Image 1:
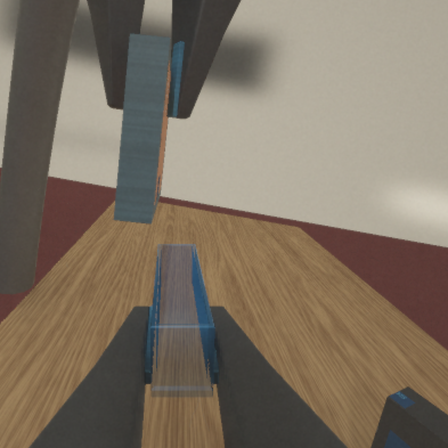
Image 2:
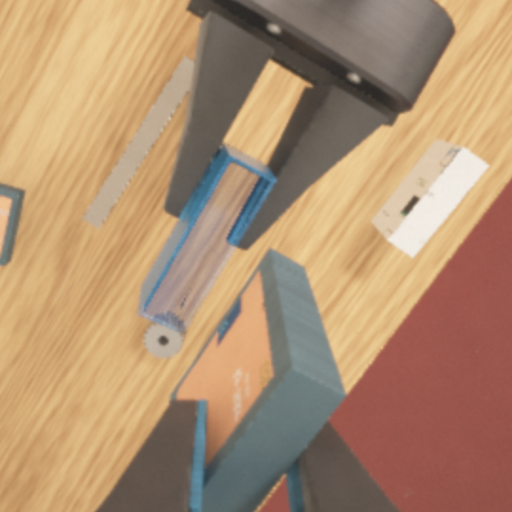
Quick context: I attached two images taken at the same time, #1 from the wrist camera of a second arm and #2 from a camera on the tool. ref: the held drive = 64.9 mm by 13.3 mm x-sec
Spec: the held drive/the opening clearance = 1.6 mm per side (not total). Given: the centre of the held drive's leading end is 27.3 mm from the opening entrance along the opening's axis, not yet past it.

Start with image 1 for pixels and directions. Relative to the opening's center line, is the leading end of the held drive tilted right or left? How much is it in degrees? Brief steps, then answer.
Leading end at [142, 204]
50 mm back along its center line: [153, 91]
If it were straight, that would be at [141, 90]
The difference has a component of 12.1 px right
At about 2.32 px/mm, that's 12.1 / 2.32 = 5.2 mm
Its back end leans asin(5.2 / 50) = 6° that way, so its leading end points left
So: left, 6°

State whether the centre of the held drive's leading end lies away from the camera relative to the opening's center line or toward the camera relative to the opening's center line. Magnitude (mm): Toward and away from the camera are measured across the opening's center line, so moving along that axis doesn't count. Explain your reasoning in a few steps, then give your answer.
Image 1: leading end at [142, 204], opening at [178, 273]
Image 2: leading end at [234, 333], opening at [205, 249]
Let g be the gap along the axis, d the offset away from image 1's camera, and s the offset to the right in image 1
s ≈ -15.8 mm
In image 1 it looks 29.7 mm out along the axis: 0.9 g + 0.43 d + 0.03 s = 29.7
In image 2 it looks 5.5 mm across the axis (right is positive): -0.58 d - 0.82 s = 5.5
Solving: g = 27.4 mm, d = 12.9 mm
So: away, 12.9 mm

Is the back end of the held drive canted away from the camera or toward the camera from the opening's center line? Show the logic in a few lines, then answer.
If it were straight, the held drive would be seen about 77° from end-on
It's seen about 78° from end-on
Its back end leans 78 - 77 = 1° away from the camera, so its leading end points toward the camera
So: away

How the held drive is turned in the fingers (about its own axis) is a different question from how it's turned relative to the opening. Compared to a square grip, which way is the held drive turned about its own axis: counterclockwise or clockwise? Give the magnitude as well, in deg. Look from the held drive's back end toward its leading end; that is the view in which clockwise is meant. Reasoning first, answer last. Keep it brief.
Across its leading end, its midline runs from [127, 202] to [157, 205]
Square in the fingers, that would run from [128, 204] to [155, 204]
So it's rolled about 30° clockwise
So: clockwise, 30°

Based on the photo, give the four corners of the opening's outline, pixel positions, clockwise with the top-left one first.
[161, 244], [192, 244], [208, 323], [156, 323]

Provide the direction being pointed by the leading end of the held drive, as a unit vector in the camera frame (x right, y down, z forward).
[-0.10, 0.99, 0.10]

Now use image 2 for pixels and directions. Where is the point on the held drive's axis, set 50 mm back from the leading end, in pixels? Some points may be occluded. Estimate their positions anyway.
[236, 446]

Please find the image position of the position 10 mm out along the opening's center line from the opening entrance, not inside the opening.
[207, 261]

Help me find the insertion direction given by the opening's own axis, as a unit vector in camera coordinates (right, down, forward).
[-0.10, -0.29, 0.95]

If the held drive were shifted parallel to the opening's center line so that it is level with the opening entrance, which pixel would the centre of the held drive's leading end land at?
[226, 293]

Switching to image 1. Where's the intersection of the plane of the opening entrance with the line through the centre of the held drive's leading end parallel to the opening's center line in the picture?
[143, 261]
